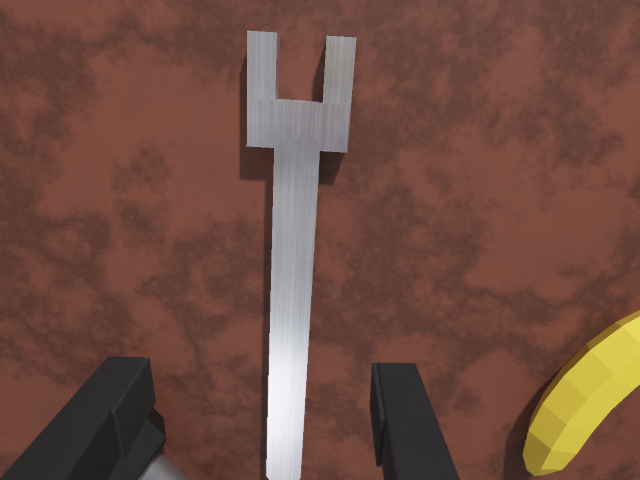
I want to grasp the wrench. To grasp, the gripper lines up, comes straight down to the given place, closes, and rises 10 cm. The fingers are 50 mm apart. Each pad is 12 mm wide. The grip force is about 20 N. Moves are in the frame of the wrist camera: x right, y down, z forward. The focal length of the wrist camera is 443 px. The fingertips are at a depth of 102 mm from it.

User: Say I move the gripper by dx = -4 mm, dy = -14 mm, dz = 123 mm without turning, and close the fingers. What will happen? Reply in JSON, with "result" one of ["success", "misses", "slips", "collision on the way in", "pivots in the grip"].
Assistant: {"result": "success"}

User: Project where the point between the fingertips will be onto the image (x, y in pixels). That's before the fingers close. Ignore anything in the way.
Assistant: (286, 276)

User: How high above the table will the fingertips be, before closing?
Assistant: 7 mm
